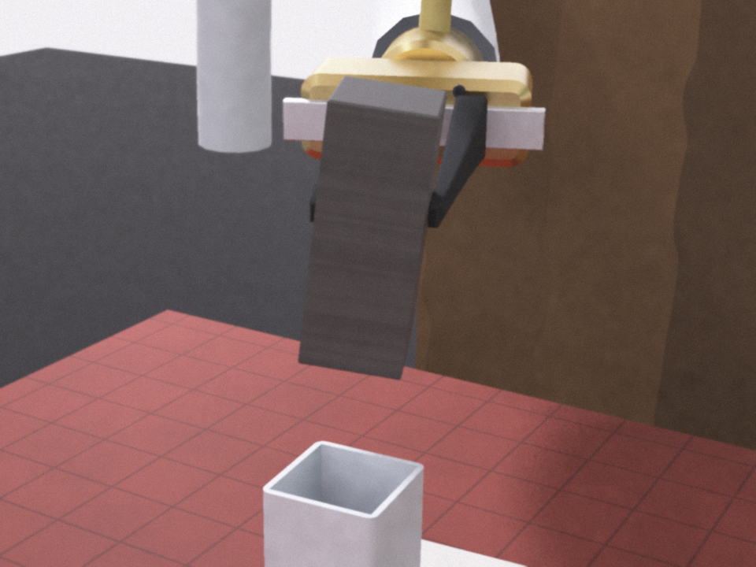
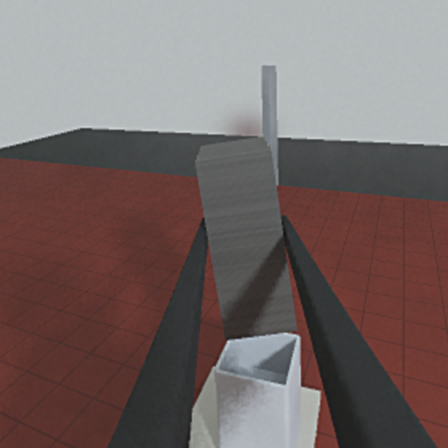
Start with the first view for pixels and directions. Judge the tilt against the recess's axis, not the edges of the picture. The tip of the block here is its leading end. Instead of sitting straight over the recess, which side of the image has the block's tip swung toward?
Left

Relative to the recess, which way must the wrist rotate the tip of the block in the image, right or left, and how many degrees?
Right, 6.3 degrees

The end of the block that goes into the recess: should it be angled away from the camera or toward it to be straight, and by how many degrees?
Toward the camera, 3.2°

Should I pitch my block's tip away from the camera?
No.

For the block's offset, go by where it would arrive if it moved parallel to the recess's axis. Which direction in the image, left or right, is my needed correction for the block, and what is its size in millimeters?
Left, 3.1 mm

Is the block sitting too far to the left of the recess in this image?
No

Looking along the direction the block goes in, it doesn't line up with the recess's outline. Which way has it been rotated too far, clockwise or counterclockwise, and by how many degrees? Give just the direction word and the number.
counterclockwise 18.6

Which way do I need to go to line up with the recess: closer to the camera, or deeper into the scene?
Closer to the camera.

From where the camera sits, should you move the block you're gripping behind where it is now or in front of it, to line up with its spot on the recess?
In front

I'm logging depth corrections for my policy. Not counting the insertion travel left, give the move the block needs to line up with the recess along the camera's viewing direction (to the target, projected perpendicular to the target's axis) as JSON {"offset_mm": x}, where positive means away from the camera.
{"offset_mm": -17.1}
